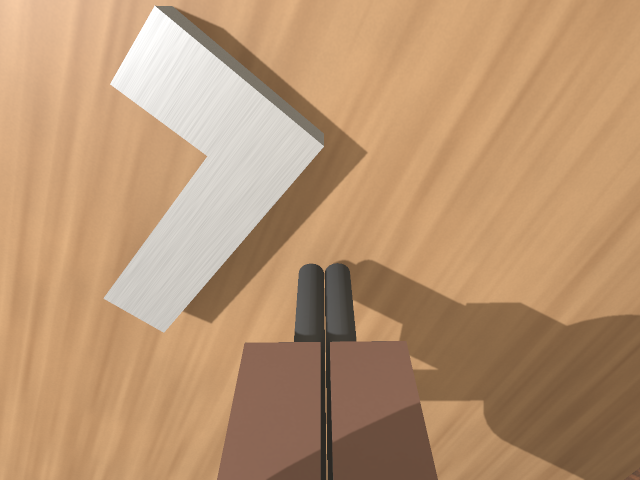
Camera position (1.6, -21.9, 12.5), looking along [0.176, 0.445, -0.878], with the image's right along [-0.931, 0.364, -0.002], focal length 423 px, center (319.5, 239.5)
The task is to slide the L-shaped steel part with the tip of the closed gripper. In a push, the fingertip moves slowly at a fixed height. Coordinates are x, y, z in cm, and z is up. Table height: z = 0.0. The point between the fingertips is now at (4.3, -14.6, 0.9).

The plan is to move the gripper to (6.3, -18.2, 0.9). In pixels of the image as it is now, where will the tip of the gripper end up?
(219, 204)

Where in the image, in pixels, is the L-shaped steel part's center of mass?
(204, 189)

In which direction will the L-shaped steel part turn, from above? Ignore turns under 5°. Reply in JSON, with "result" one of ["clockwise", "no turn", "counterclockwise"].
{"result": "no turn"}
